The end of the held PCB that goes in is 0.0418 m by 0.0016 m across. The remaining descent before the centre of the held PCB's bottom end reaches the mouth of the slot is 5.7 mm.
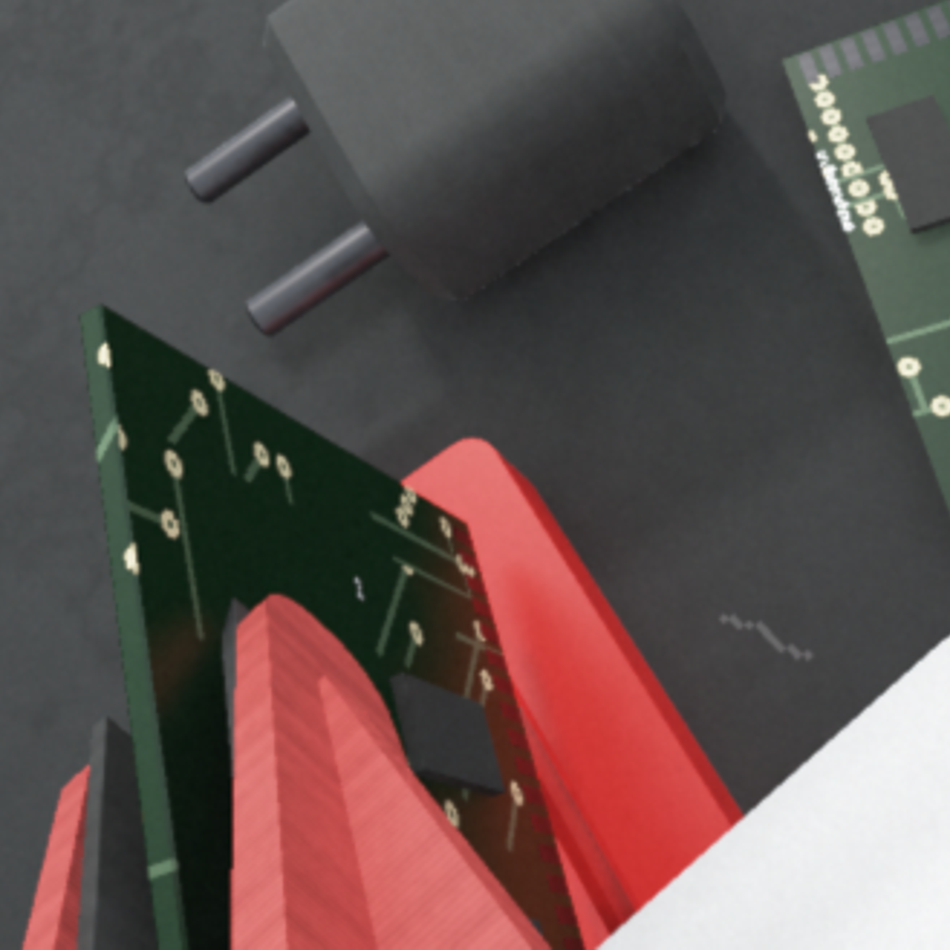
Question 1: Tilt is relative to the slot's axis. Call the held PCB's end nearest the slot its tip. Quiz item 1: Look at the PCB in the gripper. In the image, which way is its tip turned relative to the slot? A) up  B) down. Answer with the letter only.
A

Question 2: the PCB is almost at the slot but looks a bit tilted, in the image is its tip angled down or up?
its tip is angled up.

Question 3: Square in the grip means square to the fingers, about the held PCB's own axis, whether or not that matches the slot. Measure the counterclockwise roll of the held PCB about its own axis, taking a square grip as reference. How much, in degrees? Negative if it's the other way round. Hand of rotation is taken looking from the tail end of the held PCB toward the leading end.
-22

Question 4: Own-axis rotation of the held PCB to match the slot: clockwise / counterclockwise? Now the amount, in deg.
Counterclockwise, 15 deg

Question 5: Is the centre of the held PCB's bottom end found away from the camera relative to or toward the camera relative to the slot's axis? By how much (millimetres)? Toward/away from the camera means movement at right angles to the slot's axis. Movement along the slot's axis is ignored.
Toward, 0.4 mm

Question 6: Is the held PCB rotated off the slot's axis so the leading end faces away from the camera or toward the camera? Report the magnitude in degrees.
Toward, 2 deg
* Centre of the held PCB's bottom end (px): (532, 789)
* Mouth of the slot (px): (552, 800)
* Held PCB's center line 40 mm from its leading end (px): (240, 698)
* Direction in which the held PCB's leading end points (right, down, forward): [0.52, 0.43, 0.74]
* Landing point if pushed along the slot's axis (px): (557, 801)
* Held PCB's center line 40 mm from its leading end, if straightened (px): (277, 672)
